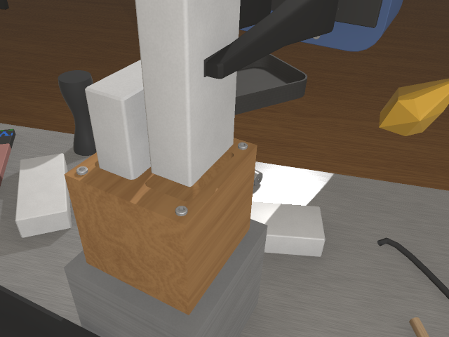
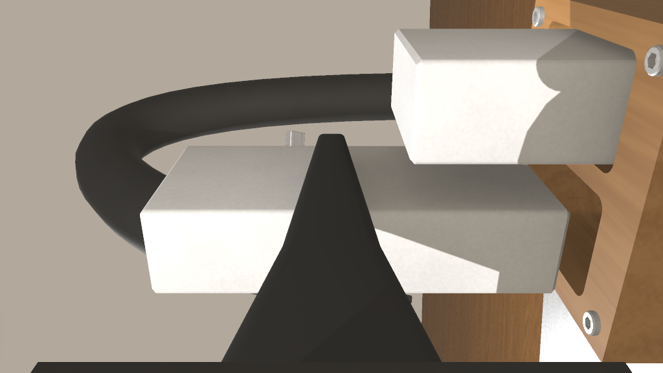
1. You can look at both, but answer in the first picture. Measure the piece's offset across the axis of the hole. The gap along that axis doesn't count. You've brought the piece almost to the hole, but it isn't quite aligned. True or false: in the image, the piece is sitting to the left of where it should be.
False

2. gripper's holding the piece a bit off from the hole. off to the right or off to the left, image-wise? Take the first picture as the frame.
to the right

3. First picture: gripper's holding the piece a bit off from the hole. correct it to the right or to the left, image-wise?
to the left
